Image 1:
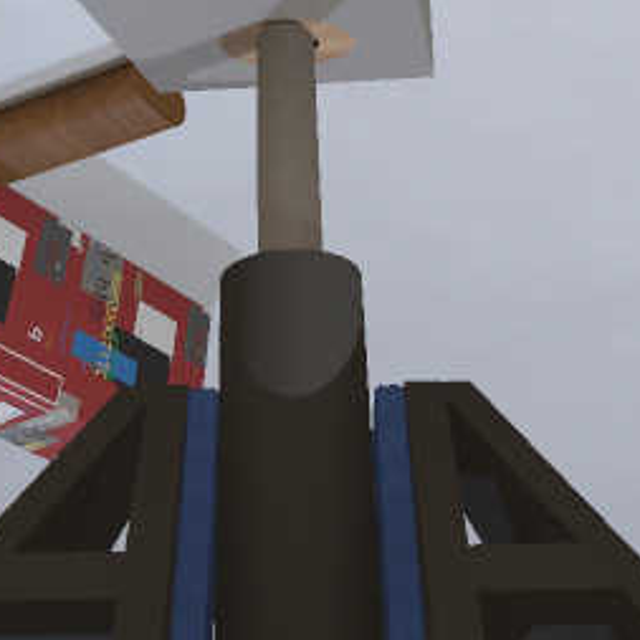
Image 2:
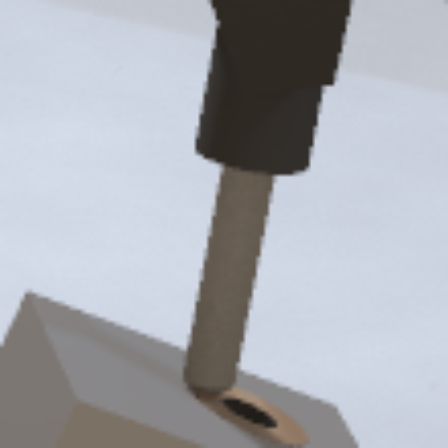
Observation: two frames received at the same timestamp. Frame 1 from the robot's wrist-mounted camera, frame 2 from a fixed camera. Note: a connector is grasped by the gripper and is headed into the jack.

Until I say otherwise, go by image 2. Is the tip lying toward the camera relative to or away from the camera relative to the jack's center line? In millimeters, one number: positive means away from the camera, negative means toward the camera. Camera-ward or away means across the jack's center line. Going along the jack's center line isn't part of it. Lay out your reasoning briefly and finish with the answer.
Image 2: tip at (207, 388), jack at (248, 412)
Image 1: tip at (284, 32), jack at (287, 43)
Let g be the gap along the axis, d the offset away from image 2's camera, and s the offset to the right in image 2
s ≈ -3.6 mm
In image 2 it looks 0.3 mm out along the axis: 0.96 g + 0.27 d = 0.3
In image 1 it looks -0.2 mm across the axis (right is positive): 0.98 d - 0.18 s = -0.2
Solving: g = 0.6 mm, d = -0.9 mm
Answer: -0.9

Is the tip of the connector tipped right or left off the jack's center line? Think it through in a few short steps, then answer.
Tip at (207, 388)
20 mm back along its center line: (256, 131)
If it were straight, that would be at (322, 151)
The difference has a component of 68.5 px left
At about 13.55 px/mm, that's 68.5 / 13.55 = 5.1 mm
Its rear end leans asin(5.1 / 20) = 15° that way, so its tip points right
Answer: Right

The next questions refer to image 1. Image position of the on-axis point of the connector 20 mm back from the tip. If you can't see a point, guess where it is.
(291, 311)

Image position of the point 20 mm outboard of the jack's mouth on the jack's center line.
(288, 333)

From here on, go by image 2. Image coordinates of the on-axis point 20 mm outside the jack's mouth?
(364, 176)

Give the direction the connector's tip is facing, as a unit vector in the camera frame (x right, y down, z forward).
[-0.15, 0.91, 0.38]

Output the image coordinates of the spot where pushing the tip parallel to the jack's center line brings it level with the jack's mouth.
(204, 394)

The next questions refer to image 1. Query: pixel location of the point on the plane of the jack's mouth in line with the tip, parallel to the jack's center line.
(284, 26)
